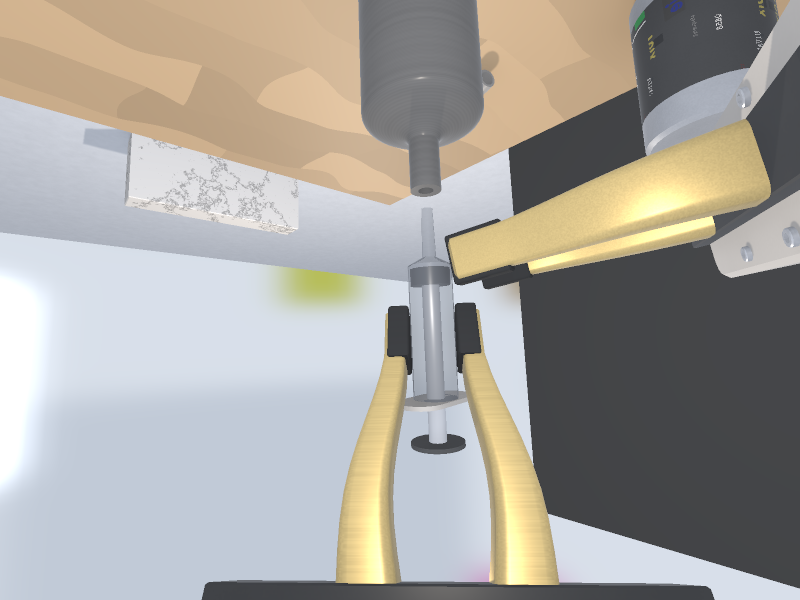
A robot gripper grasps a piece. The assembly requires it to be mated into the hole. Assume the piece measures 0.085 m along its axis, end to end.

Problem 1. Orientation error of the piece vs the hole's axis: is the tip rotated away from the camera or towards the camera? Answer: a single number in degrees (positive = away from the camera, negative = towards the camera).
-4
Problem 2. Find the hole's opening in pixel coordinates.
[425, 190]
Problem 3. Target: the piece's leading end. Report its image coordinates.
[426, 208]
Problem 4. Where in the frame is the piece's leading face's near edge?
[426, 207]
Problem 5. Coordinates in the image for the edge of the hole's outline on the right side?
[433, 190]
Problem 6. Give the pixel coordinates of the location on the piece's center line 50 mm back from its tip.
[433, 346]
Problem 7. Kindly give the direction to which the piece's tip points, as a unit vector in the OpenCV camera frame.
[-0.04, -1.00, 0.06]
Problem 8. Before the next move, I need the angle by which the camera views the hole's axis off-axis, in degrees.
67°
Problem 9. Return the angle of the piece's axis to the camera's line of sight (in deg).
74°
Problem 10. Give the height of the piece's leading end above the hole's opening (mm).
7.0 mm
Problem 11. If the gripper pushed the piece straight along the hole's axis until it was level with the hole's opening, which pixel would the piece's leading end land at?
[425, 190]
